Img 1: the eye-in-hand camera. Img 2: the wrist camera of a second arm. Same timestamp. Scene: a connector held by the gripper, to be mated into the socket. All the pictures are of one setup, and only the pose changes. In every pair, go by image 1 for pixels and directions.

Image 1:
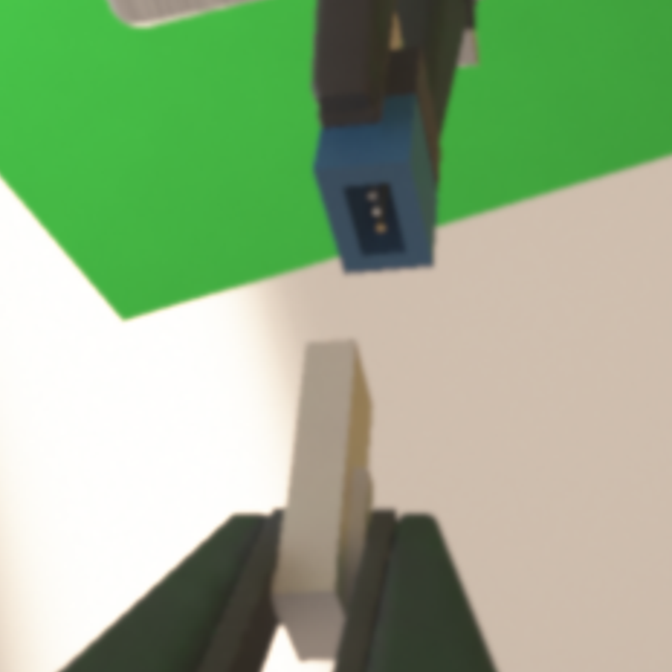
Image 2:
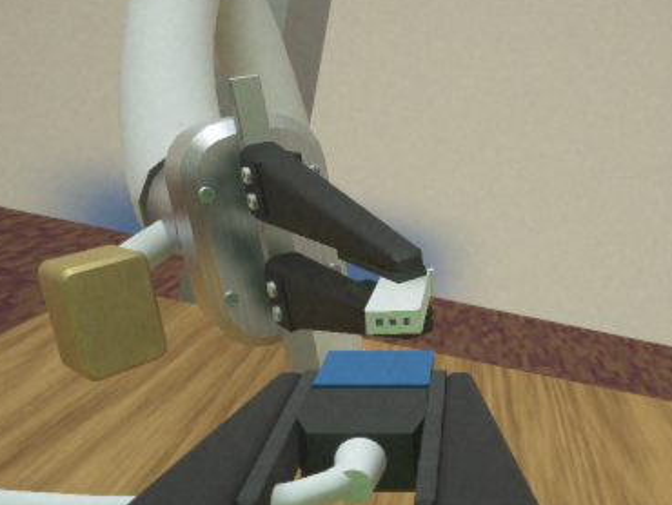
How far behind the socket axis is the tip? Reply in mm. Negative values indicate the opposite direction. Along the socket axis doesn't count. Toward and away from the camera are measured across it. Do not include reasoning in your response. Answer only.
-0.3
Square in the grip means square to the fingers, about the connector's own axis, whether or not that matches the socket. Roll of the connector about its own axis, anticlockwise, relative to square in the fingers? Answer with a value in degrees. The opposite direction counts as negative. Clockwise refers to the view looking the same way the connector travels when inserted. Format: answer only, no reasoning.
6
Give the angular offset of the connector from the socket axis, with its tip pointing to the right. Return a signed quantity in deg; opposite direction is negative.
-2
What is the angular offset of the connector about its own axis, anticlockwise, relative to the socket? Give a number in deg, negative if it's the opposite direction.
-2
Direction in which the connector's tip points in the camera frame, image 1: [-0.03, -0.73, 0.69]

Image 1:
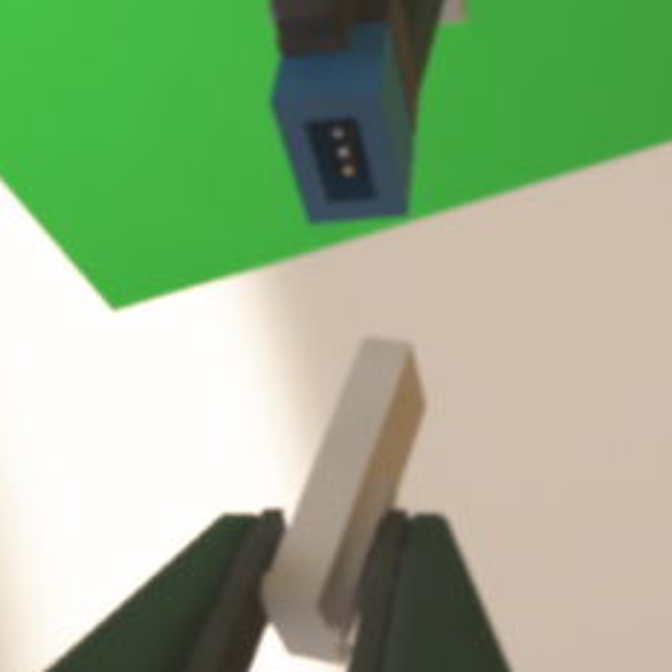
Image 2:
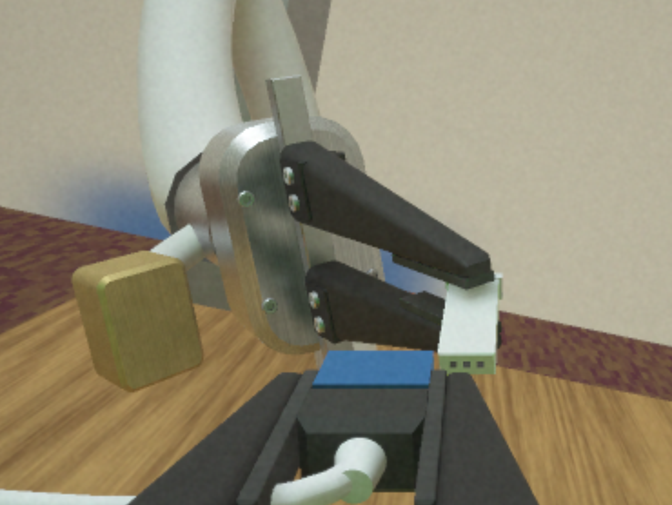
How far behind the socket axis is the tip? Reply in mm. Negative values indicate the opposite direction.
11.5
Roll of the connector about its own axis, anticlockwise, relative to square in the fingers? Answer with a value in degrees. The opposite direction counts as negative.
6
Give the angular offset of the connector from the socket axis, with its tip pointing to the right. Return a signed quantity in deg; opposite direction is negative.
12
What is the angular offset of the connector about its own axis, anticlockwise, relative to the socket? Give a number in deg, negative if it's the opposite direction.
-2
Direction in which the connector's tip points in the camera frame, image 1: [0.22, -0.75, 0.62]

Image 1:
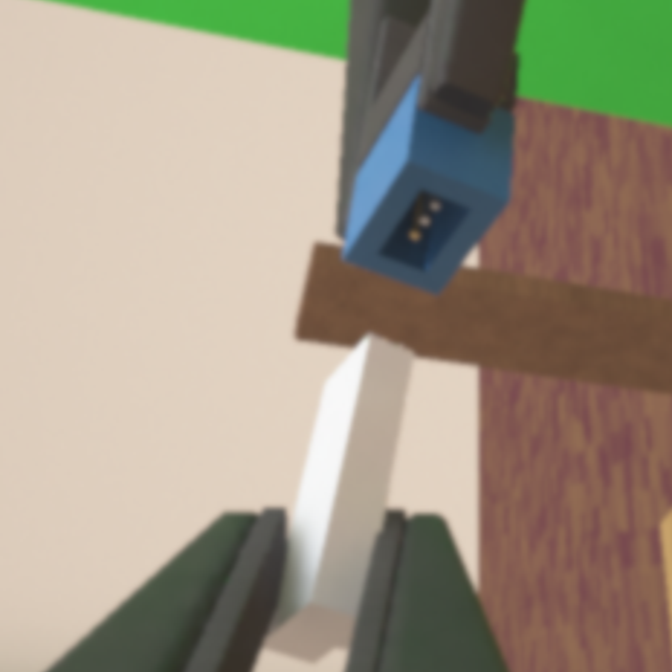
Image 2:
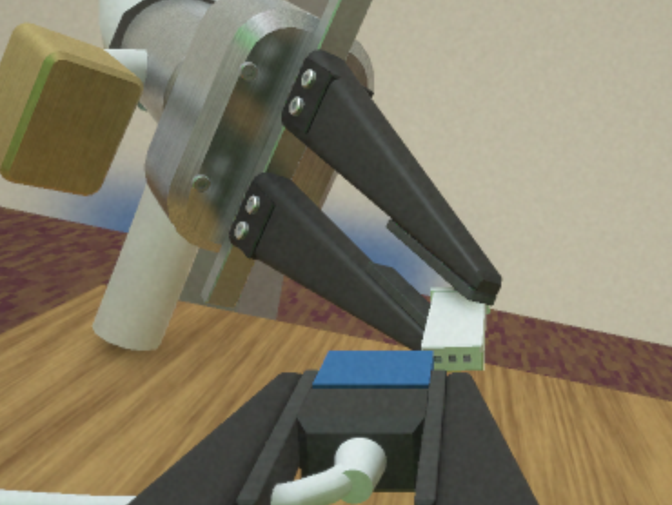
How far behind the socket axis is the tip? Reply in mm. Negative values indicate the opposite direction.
10.4
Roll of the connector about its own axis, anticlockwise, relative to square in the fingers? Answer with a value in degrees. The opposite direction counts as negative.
-29
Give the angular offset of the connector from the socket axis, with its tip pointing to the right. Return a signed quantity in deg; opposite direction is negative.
3
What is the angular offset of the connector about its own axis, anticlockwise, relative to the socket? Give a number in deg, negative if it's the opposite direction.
-3
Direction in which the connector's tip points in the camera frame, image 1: [0.09, -0.77, 0.63]

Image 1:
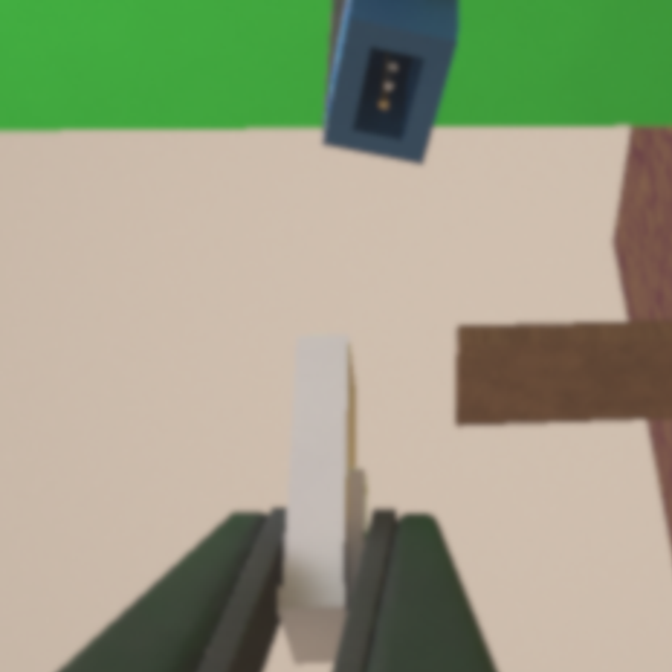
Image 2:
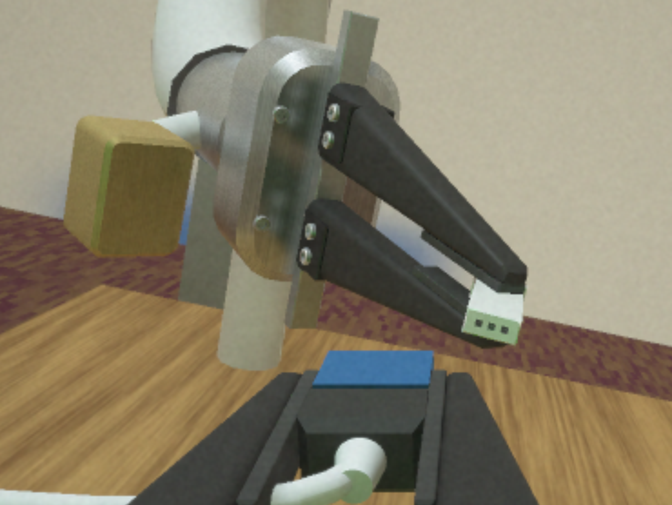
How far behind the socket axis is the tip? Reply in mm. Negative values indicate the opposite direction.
17.7
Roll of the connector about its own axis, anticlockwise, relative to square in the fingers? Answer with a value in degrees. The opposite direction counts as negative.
0
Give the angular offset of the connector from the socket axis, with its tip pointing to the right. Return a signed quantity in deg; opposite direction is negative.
-4
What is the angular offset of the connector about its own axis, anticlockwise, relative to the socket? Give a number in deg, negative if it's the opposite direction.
14
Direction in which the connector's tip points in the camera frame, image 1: [-0.07, -0.79, 0.61]

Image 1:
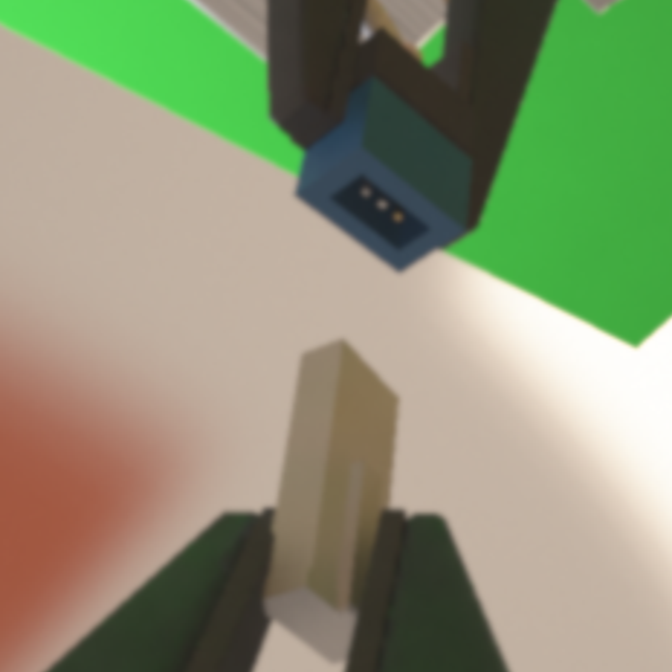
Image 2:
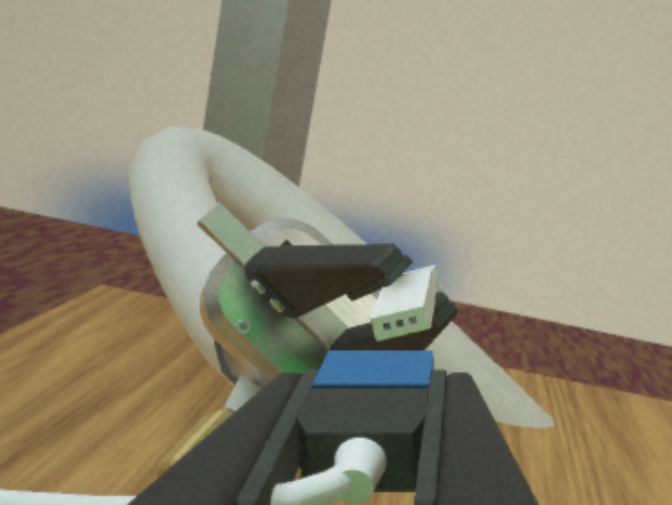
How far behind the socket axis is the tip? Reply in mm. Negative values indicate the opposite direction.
2.0
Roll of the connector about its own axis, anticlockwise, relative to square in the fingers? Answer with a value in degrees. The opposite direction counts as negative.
29
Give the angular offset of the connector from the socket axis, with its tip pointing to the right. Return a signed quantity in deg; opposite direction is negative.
-1
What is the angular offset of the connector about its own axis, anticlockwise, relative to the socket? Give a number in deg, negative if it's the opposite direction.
-14
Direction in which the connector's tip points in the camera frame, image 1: [-0.01, -0.72, 0.70]
